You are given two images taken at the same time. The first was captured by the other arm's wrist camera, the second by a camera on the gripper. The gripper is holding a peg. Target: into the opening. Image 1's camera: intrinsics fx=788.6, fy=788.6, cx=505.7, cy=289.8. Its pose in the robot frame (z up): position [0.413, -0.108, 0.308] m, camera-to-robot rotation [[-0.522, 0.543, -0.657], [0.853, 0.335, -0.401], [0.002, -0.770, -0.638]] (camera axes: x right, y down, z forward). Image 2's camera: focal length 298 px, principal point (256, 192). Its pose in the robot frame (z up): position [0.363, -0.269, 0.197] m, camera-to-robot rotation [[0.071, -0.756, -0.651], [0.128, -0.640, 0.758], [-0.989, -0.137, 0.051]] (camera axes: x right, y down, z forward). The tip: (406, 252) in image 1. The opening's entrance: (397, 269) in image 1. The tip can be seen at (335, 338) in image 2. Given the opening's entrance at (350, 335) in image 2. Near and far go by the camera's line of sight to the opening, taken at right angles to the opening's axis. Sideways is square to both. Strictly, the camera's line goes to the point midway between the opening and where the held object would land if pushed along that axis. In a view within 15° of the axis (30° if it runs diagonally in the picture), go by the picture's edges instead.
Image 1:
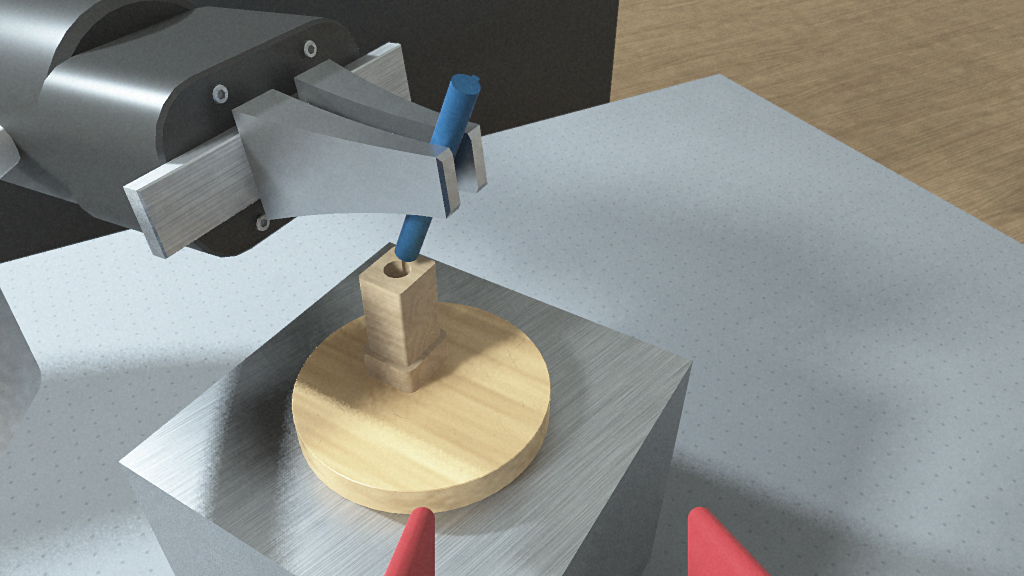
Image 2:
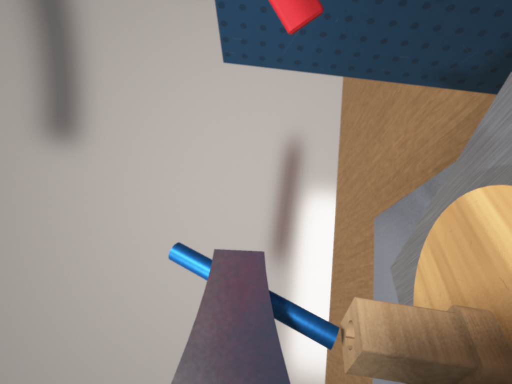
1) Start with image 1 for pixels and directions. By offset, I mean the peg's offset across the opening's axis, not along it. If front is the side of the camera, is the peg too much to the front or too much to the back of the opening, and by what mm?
Too much to the back, 3.1 mm.
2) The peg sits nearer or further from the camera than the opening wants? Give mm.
Further, 3.1 mm.
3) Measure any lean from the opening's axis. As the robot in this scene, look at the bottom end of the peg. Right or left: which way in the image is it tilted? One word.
left
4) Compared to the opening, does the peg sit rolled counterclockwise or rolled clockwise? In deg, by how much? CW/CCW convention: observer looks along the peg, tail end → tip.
0°
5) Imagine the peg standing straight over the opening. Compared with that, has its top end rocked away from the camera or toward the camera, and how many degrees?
Toward the camera, 15 degrees.
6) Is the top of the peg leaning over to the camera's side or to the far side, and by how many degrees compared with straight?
To the camera's side, 15 degrees.
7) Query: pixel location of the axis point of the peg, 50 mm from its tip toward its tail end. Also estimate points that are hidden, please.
(452, 121)
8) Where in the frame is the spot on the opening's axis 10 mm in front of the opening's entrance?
(394, 241)
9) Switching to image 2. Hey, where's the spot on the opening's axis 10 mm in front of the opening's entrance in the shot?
(316, 329)
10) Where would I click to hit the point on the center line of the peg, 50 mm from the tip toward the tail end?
(200, 265)
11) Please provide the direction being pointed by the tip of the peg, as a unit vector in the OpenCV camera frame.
[0.87, 0.36, -0.33]
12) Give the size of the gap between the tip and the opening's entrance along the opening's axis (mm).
3.3 mm
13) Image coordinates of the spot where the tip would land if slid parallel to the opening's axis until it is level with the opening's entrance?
(346, 340)
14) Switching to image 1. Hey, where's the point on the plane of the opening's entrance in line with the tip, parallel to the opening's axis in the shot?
(407, 261)
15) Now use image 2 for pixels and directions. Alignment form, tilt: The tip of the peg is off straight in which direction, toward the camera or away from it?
The tip is off straight by 10° toward the camera.
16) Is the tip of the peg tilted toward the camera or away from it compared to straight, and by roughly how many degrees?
Toward the camera, 10°
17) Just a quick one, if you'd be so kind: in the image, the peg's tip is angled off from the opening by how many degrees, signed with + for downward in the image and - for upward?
+19°
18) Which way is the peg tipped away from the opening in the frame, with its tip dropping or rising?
dropping
